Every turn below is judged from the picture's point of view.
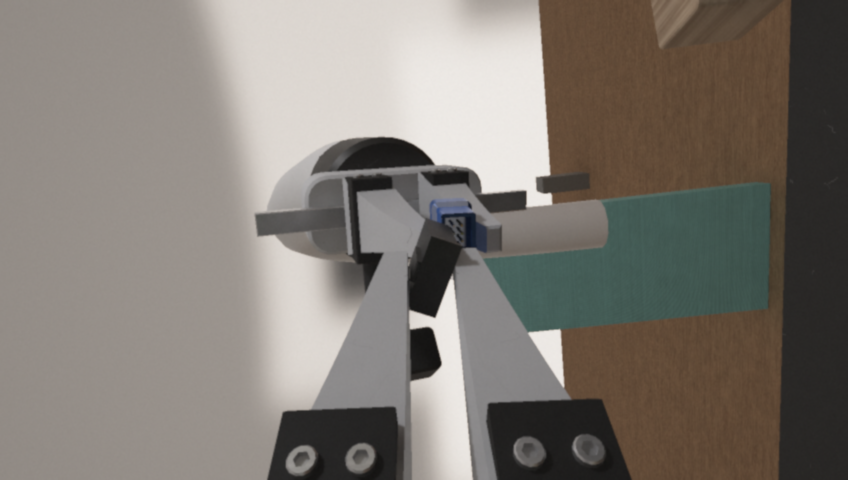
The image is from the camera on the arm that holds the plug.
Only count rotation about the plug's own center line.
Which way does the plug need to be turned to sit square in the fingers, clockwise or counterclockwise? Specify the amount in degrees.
22 degrees counterclockwise
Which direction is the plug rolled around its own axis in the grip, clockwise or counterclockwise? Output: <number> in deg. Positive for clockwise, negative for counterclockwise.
22
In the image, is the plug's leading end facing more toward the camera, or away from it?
away
